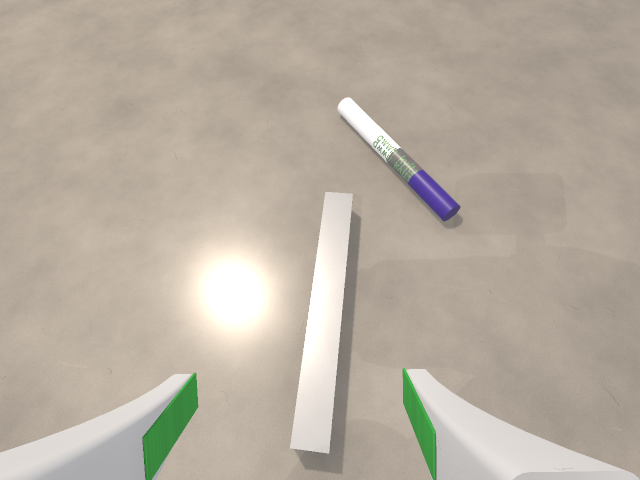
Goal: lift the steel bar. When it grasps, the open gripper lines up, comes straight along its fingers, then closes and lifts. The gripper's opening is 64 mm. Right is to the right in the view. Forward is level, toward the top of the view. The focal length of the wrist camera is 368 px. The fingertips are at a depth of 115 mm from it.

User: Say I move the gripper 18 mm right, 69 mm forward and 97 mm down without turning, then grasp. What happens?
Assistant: It's held firmly, and lifts cleanly.
